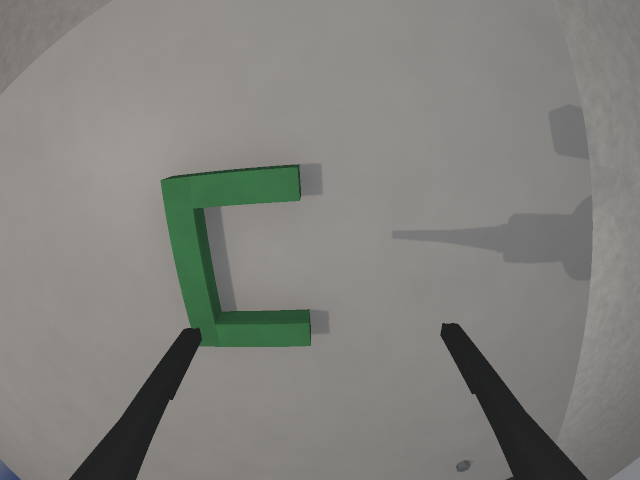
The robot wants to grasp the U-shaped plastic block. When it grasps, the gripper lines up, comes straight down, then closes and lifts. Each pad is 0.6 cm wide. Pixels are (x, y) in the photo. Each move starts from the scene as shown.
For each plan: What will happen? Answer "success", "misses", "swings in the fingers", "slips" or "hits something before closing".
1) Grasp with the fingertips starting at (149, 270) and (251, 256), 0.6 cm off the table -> success
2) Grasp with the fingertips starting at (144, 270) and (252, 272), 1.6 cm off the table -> success
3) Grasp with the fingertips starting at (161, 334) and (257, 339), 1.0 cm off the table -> hits something before closing
